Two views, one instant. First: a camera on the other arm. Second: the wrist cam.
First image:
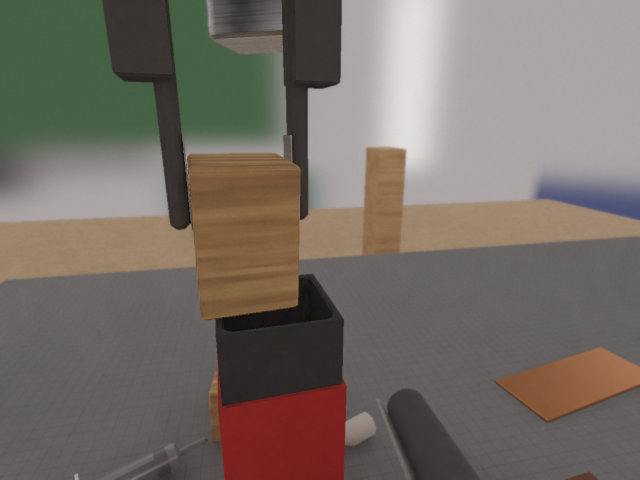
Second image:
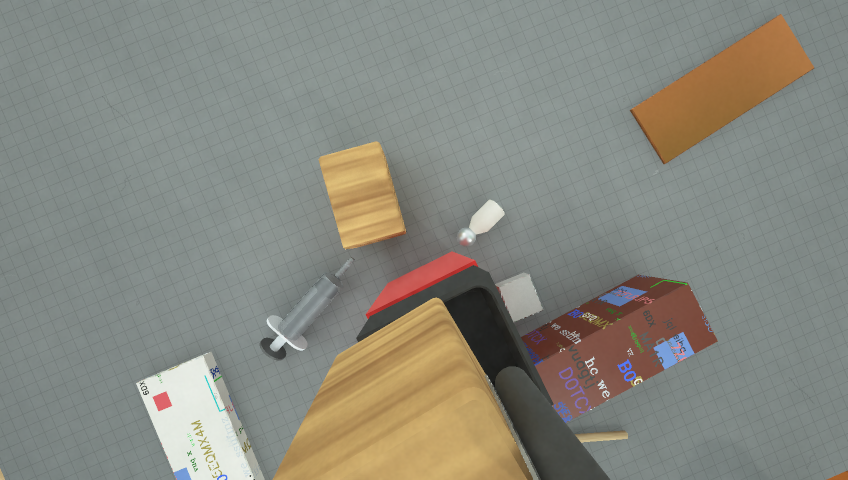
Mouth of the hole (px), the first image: (273, 299)
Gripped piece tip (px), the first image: (244, 292)
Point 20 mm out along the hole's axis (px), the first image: (271, 256)
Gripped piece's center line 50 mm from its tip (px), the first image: (240, 180)
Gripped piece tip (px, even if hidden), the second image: (416, 375)
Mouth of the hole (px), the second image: (455, 371)
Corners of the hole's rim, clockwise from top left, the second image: (366, 341), (485, 282), (543, 401), (425, 460)
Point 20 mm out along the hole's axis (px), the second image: (463, 402)
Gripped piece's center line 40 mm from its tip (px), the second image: (423, 470)
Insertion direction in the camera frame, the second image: [-0.01, 0.00, 1.00]
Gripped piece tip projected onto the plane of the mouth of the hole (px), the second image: (416, 372)
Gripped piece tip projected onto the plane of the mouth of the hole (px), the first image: (245, 297)
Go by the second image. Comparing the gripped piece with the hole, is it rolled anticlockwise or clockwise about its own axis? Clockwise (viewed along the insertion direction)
Anticlockwise
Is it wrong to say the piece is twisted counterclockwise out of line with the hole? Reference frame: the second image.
No
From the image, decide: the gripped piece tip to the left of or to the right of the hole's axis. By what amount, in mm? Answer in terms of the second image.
Left, 13 mm
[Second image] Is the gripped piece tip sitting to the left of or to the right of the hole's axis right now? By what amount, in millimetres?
Left, 13 mm
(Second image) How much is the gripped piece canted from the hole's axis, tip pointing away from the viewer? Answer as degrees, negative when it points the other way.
-3
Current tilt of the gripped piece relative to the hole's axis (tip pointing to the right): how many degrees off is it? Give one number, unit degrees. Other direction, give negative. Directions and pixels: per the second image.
-2
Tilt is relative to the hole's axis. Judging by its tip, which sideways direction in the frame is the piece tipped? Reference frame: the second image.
Left
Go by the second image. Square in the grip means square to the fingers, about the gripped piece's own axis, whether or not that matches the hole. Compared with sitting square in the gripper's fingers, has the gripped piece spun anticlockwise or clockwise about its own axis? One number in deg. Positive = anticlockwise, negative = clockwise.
0
